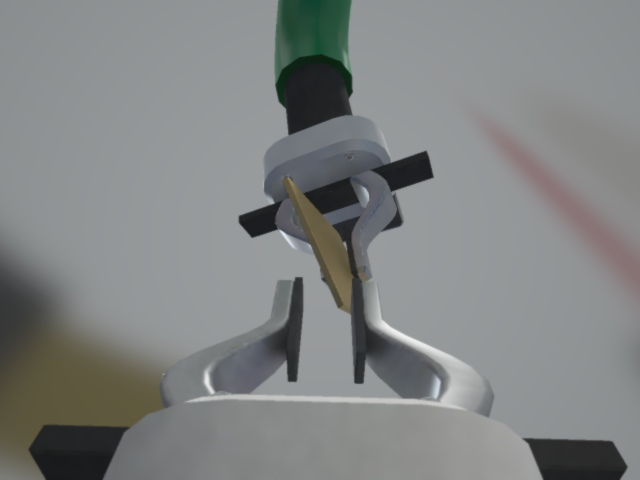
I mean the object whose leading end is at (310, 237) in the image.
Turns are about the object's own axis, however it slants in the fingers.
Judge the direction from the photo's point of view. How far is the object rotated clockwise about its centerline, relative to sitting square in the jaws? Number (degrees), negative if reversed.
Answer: -11
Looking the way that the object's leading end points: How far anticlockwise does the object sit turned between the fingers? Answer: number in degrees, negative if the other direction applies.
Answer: -11
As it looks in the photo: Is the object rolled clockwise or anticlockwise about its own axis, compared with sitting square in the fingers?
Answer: anticlockwise
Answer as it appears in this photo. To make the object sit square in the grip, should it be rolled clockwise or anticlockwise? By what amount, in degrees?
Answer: clockwise, 11°
